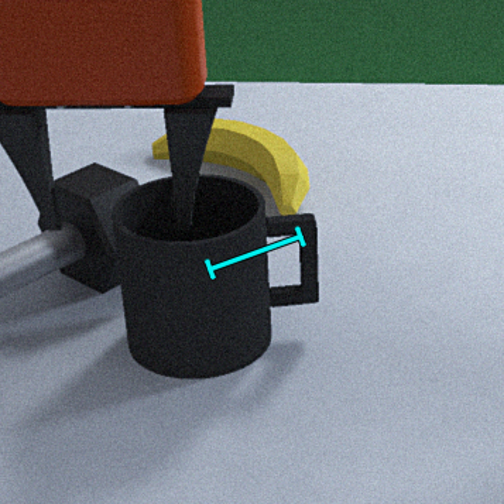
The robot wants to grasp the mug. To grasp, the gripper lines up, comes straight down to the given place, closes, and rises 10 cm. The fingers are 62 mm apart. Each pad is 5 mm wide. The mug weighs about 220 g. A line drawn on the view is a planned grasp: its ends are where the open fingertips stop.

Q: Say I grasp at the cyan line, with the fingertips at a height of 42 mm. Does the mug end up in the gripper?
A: Yes.
